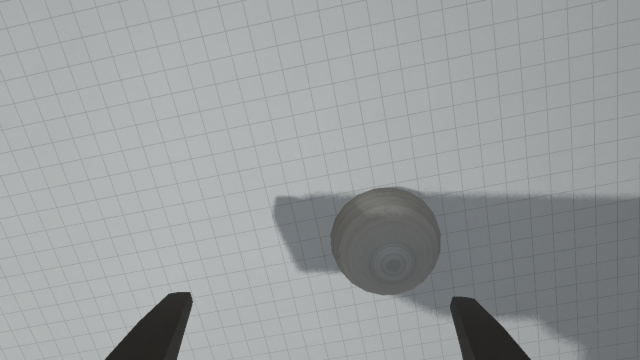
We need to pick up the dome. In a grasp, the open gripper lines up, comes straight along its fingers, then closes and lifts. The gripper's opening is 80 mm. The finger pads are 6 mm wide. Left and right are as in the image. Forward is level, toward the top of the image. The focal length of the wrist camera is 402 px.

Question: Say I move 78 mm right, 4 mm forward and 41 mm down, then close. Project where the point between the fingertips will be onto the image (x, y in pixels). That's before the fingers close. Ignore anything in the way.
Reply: [516, 232]

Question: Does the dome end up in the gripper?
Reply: No

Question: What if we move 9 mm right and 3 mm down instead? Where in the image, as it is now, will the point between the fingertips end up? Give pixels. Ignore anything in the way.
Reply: [349, 293]

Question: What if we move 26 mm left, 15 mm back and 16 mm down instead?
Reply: [248, 311]

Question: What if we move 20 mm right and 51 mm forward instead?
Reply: [393, 136]
